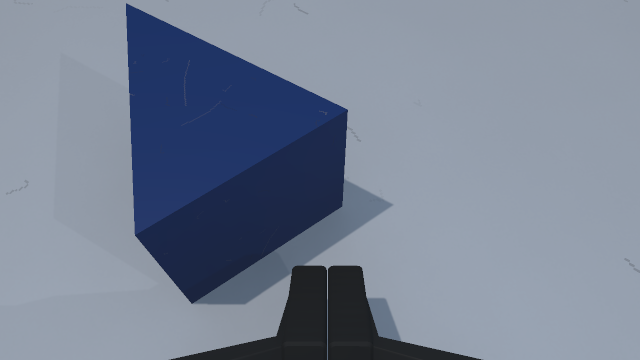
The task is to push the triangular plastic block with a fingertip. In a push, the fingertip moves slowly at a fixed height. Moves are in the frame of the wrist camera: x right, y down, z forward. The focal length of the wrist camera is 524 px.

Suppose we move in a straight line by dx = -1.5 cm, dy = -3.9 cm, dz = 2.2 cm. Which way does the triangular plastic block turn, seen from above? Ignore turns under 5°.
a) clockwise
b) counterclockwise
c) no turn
b

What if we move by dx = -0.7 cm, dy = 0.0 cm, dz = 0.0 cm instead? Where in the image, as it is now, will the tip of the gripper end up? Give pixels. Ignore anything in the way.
[292, 320]
